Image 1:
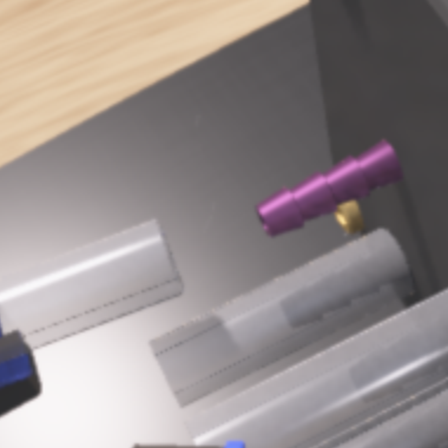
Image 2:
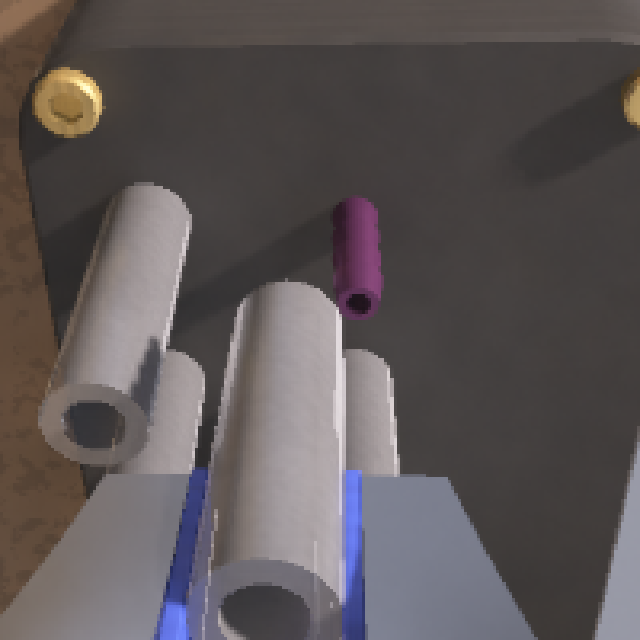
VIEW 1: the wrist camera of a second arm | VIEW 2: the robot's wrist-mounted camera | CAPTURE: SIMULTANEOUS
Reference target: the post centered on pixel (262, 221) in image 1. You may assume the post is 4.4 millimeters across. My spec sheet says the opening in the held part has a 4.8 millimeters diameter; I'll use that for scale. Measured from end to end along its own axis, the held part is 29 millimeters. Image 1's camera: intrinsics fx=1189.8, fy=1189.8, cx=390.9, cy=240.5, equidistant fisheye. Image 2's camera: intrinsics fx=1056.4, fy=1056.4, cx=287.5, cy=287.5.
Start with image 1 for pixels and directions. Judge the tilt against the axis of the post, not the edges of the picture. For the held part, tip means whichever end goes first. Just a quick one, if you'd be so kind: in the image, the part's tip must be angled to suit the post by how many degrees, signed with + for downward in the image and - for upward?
-5°

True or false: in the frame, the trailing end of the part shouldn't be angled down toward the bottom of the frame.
False

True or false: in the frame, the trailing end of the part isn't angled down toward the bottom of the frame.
True

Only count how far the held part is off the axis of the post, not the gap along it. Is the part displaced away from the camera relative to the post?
Yes

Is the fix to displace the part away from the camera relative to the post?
No

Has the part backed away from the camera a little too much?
Yes

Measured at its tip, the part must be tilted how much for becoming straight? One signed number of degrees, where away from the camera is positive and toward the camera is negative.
+4°

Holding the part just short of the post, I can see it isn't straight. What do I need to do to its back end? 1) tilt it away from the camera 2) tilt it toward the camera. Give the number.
2

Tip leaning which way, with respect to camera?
Toward the camera.

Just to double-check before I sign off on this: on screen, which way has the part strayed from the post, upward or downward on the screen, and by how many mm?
Upward, 0.8 mm

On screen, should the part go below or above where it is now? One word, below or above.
below

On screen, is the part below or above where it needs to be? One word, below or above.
above
